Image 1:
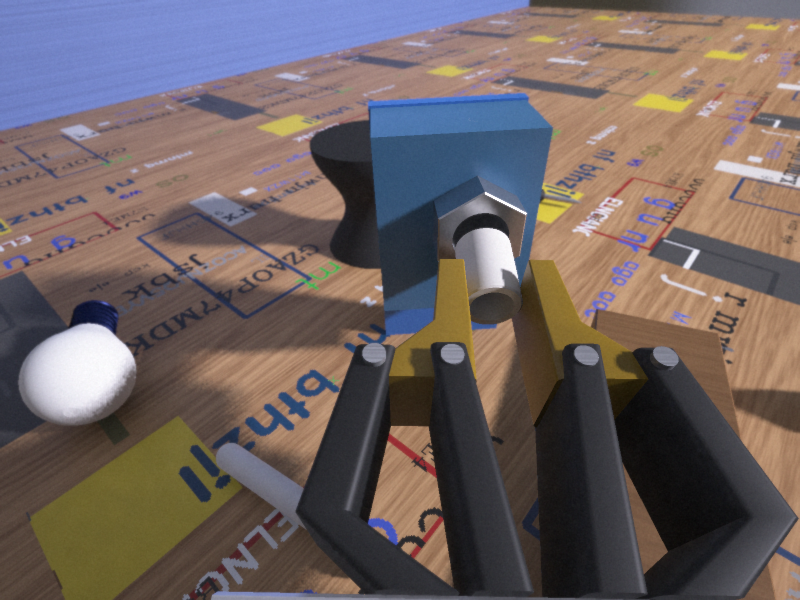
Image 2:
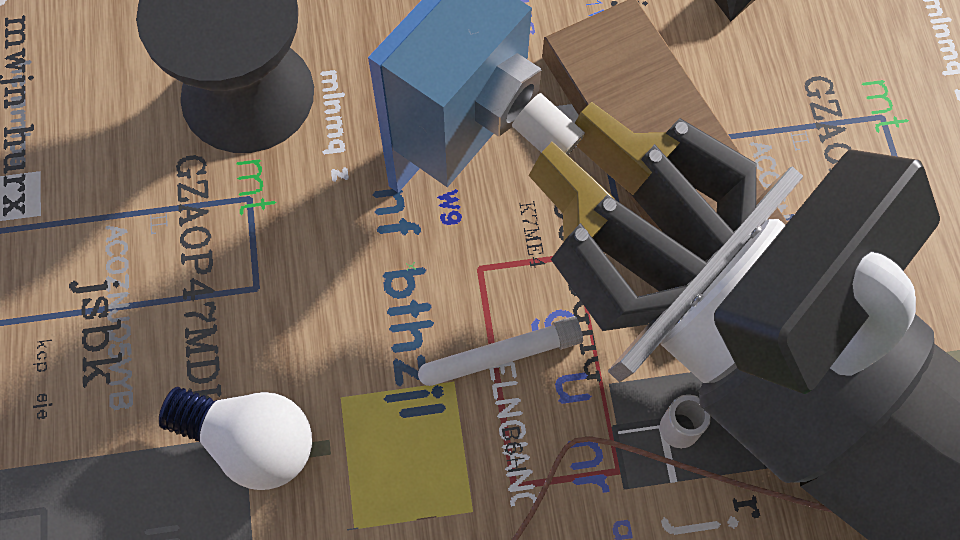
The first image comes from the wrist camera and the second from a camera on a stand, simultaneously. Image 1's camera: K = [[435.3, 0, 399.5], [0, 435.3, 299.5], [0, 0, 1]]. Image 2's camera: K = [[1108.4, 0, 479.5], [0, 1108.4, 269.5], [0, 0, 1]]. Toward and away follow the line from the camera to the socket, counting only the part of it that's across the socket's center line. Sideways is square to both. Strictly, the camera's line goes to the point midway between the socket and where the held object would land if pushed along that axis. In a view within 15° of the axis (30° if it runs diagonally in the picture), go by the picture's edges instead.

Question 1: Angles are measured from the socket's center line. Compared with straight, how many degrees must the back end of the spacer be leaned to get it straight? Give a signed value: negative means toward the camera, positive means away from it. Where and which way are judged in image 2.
-7.0°

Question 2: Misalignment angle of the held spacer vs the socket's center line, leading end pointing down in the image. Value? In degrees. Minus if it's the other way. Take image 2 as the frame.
-8.0

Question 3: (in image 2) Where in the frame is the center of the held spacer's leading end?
x=526, y=109

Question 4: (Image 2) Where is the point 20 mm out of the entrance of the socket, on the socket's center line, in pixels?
x=565, y=133

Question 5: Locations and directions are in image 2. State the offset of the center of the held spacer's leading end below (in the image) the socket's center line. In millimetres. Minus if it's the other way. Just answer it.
0.7

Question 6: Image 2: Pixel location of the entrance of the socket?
x=520, y=103

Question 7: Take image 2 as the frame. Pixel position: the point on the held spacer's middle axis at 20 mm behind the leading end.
x=567, y=147

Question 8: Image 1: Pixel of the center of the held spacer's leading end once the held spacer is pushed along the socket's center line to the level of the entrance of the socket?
x=480, y=244

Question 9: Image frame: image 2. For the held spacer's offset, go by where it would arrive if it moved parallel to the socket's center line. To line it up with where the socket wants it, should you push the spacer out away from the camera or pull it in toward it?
Pull in

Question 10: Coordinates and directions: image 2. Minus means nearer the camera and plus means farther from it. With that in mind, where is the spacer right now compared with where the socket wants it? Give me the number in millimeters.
+1.7 mm

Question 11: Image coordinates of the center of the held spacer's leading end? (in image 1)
x=482, y=249

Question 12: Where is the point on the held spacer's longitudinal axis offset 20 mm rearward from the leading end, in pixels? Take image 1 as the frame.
x=491, y=302

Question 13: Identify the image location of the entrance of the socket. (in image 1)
x=480, y=238

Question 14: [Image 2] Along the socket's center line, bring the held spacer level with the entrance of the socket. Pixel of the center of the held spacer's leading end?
x=520, y=105

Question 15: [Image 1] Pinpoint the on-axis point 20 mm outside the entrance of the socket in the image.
x=496, y=280

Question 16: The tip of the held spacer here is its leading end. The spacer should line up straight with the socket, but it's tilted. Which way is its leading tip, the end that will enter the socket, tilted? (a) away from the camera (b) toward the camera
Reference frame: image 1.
b

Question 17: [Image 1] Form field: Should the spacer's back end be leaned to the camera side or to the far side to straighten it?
The back end should be leaned 7.6° to the camera side.

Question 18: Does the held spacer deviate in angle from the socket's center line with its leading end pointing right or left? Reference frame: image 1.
right

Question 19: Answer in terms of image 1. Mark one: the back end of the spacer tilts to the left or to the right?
left

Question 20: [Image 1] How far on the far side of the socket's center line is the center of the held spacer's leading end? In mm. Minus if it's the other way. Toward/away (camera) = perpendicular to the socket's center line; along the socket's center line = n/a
1.8

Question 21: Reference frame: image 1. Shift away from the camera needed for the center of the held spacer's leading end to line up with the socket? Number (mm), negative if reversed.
-1.8
